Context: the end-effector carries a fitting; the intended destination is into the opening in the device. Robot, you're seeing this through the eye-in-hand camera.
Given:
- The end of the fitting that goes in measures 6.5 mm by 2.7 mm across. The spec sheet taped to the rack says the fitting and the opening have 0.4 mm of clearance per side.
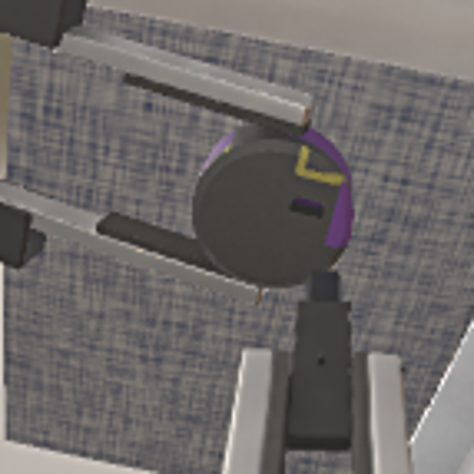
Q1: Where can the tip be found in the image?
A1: (325, 276)

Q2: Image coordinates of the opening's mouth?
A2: (306, 207)

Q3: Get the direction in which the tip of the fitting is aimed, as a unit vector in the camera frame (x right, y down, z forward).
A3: [-0.01, -0.30, 0.96]

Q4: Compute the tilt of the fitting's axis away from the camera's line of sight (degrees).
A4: 29.3°

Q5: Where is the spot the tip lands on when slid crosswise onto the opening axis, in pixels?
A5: (302, 271)

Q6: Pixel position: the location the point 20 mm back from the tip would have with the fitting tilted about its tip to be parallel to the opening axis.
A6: (323, 330)

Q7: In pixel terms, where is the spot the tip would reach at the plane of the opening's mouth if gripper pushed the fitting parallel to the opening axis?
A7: (326, 212)

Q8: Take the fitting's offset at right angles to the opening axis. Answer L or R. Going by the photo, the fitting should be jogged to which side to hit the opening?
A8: L

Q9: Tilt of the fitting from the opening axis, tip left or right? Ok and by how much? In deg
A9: right, 0.3°

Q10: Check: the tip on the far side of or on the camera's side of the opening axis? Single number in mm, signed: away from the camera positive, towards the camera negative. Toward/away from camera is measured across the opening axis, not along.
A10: 1

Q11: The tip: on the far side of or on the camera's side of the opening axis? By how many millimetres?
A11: far side, 1 mm

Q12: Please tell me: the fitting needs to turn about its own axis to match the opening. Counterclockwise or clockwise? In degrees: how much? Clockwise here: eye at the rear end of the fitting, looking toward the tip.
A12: Hard to tell from this view: probably between 24.0° clockwise and 4.0° counterclockwise. I'd look again from closer, or from another side.

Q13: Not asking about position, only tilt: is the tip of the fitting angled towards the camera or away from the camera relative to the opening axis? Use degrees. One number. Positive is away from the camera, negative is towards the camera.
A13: -2.3

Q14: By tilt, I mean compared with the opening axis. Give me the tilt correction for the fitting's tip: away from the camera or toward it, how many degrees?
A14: Away from the camera, 2.3°
